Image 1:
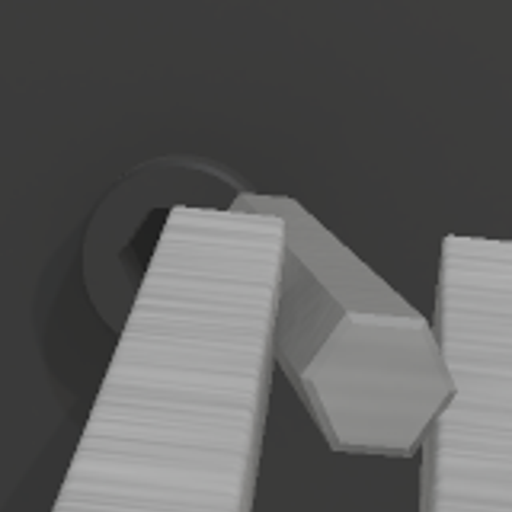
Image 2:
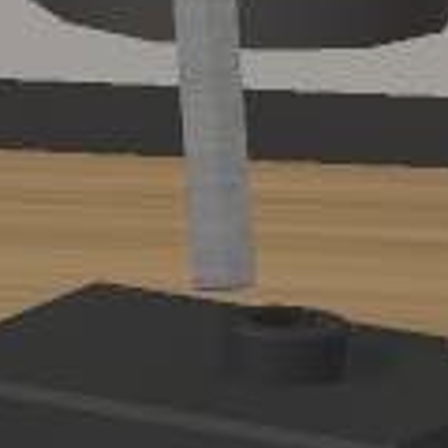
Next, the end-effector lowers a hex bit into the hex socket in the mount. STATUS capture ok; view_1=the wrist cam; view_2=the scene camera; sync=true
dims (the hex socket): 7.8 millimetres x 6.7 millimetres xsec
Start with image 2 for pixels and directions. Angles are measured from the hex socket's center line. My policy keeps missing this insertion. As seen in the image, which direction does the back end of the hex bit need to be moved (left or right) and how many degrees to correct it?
Right, 7 degrees

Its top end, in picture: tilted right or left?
left

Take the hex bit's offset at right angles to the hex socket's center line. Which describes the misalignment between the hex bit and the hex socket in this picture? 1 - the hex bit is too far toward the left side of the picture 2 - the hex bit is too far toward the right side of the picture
1

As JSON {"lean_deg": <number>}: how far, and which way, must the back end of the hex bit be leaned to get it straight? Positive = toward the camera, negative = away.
{"lean_deg": 3}
